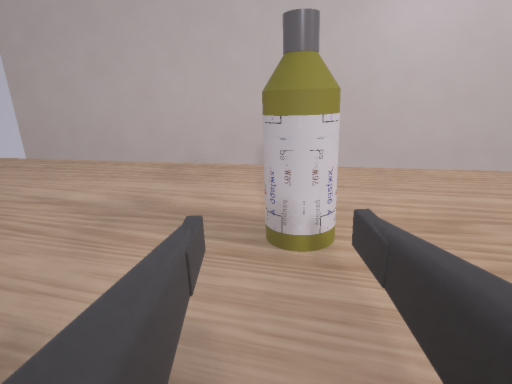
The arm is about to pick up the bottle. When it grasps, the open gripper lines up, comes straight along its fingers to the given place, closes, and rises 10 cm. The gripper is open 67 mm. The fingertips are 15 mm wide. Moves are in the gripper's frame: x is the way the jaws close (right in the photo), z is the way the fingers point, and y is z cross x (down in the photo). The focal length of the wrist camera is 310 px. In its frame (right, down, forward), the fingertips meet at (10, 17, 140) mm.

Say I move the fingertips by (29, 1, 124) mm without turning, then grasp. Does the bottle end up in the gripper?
Yes.

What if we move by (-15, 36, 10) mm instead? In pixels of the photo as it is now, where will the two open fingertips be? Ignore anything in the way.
(184, 290) and (314, 285)

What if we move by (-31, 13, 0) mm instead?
(140, 262) and (285, 256)

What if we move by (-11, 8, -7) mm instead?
(178, 258) and (330, 252)

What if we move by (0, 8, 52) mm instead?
(216, 210) and (324, 205)
